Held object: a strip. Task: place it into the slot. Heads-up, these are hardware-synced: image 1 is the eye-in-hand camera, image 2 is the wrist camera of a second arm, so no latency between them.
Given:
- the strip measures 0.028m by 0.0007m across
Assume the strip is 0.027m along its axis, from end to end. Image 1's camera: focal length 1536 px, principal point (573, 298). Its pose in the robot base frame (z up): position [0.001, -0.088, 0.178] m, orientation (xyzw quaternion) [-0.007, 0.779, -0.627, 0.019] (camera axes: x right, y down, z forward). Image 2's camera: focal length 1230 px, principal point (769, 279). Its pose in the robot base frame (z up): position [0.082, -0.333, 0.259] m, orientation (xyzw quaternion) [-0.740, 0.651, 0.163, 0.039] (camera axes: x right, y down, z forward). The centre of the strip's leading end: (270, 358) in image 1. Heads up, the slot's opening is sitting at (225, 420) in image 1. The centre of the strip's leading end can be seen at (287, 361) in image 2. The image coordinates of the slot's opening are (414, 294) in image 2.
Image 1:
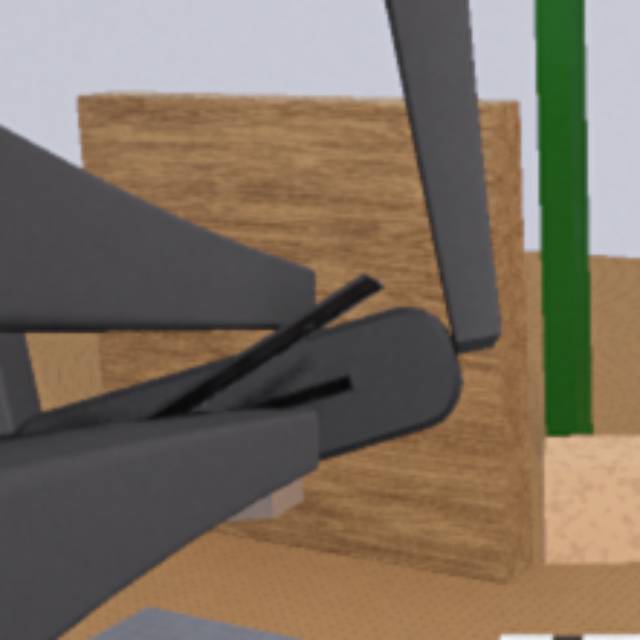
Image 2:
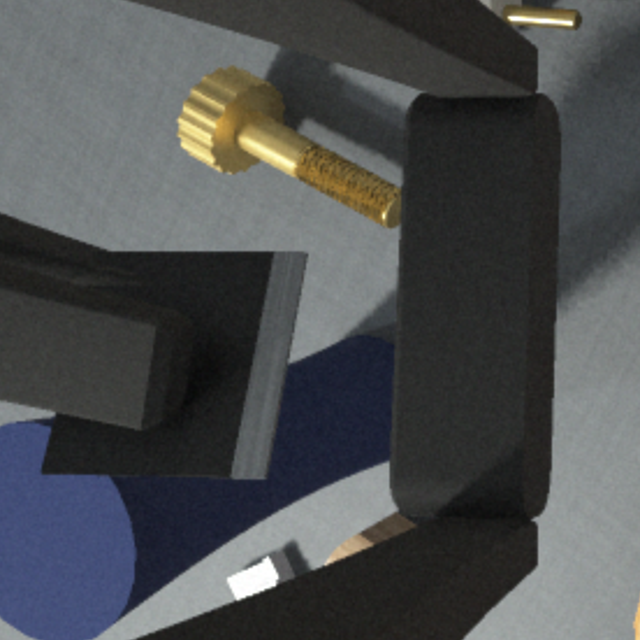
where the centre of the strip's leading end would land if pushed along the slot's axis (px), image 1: (286, 356)
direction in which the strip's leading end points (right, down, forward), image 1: [-0.06, 0.02, 1.00]
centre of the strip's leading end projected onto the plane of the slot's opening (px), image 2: (396, 363)
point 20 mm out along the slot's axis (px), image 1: (192, 431)
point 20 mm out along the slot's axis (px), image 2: (255, 293)
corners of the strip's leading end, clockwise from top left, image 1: (157, 427), (378, 284), (381, 289), (161, 432)
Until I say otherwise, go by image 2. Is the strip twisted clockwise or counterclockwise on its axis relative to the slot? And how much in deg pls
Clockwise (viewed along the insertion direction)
counterclockwise, 16.6 deg
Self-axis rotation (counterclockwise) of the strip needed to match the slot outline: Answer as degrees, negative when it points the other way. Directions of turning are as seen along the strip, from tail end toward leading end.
-16.6
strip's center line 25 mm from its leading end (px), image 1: (232, 363)
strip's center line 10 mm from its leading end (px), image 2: (205, 360)
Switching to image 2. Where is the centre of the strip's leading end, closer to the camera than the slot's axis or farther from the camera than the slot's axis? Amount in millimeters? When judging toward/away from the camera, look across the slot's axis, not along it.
closer, 5.4 mm
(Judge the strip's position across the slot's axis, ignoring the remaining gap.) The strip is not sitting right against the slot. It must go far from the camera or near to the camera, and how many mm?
Far from the camera, by 5.4 mm.
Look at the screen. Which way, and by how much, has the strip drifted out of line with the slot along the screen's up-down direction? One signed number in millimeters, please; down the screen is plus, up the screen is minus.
+8.2 mm
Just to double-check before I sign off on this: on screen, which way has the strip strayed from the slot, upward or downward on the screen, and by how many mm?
Downward, 8.2 mm
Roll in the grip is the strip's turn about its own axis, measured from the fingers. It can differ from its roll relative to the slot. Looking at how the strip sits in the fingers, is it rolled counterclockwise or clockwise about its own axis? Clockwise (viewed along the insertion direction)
counterclockwise
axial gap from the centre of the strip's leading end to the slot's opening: 13.3 mm
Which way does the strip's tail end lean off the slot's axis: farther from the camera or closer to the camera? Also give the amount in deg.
farther, 0.3 deg
